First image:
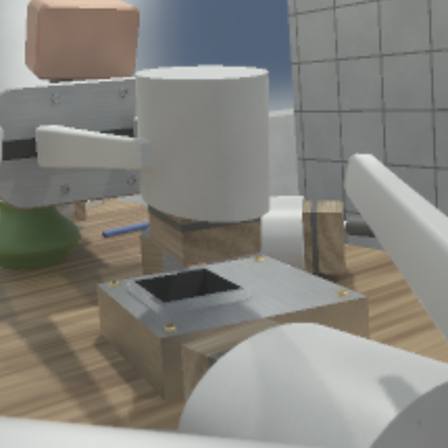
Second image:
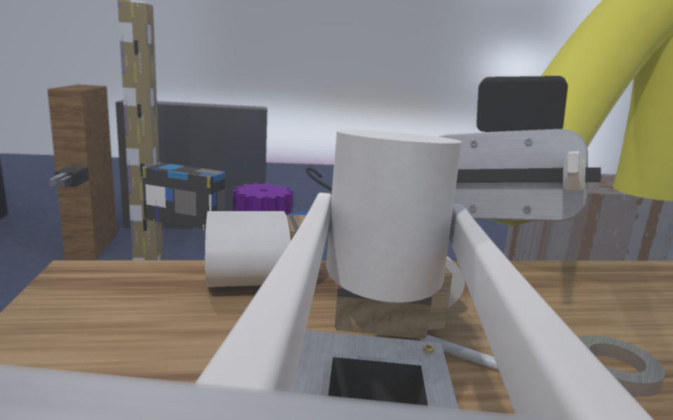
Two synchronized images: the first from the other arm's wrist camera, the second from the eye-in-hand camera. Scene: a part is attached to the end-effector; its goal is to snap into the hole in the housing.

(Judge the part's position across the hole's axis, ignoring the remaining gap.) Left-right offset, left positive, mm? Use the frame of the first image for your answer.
-6.9 mm
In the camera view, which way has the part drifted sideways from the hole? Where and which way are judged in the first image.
To the right
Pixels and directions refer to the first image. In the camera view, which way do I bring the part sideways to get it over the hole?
To the left
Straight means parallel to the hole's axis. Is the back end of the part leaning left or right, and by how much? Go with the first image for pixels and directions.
Right, 2°
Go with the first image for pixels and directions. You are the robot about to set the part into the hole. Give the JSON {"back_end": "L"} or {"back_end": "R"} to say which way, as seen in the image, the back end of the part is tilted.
{"back_end": "R"}
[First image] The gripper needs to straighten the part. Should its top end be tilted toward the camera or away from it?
away
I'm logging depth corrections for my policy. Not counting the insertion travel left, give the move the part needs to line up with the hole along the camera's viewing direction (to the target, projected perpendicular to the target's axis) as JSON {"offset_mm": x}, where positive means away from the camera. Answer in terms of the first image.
{"offset_mm": 13.5}
